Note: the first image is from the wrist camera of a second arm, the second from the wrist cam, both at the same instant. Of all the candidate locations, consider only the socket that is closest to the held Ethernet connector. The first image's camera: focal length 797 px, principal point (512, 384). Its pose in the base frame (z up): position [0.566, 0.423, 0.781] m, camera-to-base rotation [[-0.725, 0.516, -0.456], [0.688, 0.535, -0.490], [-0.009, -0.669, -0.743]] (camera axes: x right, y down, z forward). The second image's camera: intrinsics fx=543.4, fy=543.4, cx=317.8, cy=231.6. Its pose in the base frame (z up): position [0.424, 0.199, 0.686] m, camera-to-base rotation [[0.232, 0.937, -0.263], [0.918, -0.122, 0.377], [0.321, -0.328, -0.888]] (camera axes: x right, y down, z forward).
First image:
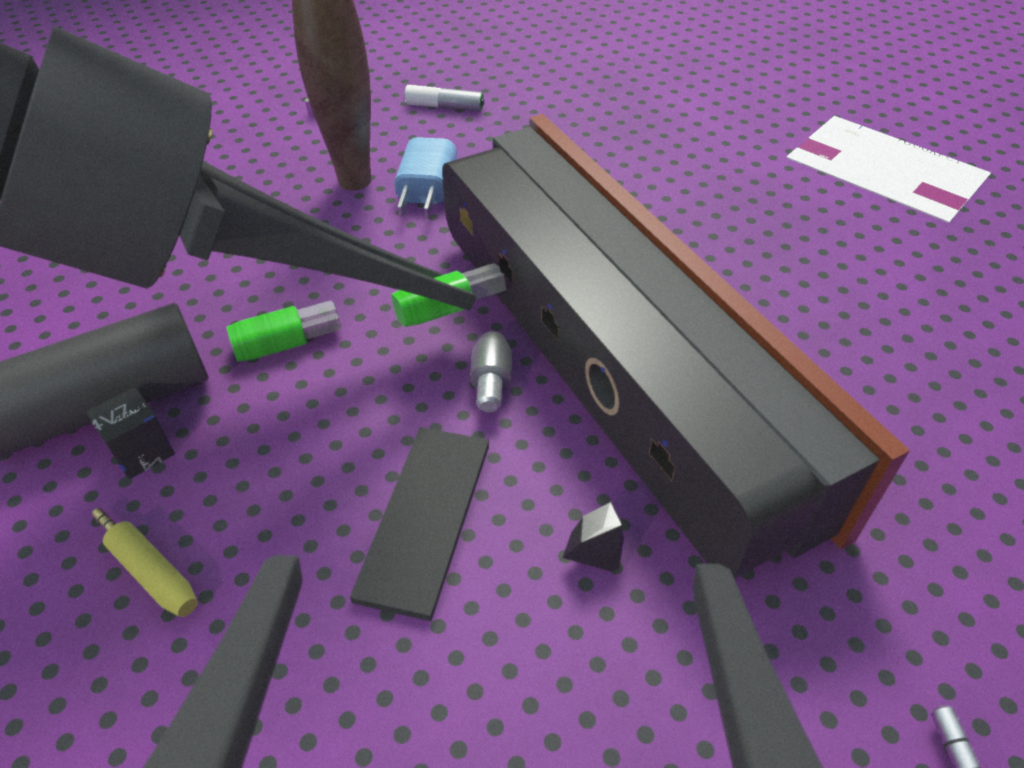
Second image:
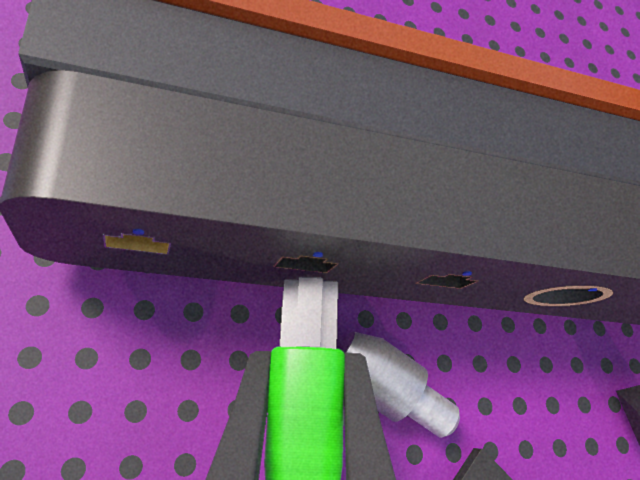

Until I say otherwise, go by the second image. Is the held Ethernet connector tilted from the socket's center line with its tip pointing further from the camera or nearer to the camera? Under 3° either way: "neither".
neither
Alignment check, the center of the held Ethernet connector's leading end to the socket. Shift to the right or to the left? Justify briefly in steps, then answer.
Tip at (311, 284), socket at (305, 265)
Gap along the axis ≈ 3.8 mm
Pushed straight in, it lands at (311, 267)
Its miss has a component of 6.4 px to the right
Scale that way ≈ 4.46 px/mm
Offset = 6.4 / 4.46 = 1.4 mm
So: left
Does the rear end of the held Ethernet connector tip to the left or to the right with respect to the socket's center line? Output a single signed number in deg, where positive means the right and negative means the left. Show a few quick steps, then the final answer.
Tip at (311, 284)
30 mm back along its center line: (305, 426)
If it were straight, that would be at (307, 426)
The difference has a component of 2.5 px to the left
At about 4.91 px/mm, that's 2.5 / 4.91 = 0.5 mm
Its rear end leans asin(0.5 / 30) = 1° that way, so its tip points to the right
So: -1
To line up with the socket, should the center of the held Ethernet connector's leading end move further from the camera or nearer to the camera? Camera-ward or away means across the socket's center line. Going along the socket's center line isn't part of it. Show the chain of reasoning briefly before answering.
The second image: tip at (311, 284), socket at (305, 265)
The first image: tip at (499, 277), socket at (505, 269)
Let g be the gap along the axis, d the offset away from the second image's camera, and s the offset to the right in the second image
s ≈ 1.4 mm
In the second image it looks 4.2 mm out along the axis: 0.96 g + 0.3 d = 4.2
In the first image it looks 2.4 mm across the axis (down is positive): 0.9 d + 0.44 s = 2.4
Solving: g = 3.8 mm, d = 2.0 mm
So: nearer
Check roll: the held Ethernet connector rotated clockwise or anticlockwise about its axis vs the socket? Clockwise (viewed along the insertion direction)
anticlockwise
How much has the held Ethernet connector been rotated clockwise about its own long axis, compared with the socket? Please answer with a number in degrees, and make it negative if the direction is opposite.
-19
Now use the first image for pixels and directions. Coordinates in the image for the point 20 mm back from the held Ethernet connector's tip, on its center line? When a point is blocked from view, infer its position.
(453, 292)
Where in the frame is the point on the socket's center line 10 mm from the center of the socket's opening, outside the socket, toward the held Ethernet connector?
(483, 277)
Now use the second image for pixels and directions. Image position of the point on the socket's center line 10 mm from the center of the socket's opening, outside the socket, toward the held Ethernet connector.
(304, 309)
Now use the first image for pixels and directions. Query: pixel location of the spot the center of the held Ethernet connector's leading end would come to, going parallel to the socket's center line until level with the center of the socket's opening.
(507, 274)
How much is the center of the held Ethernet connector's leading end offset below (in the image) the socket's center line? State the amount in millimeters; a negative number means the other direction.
2.4
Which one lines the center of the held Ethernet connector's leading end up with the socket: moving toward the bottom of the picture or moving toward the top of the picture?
up
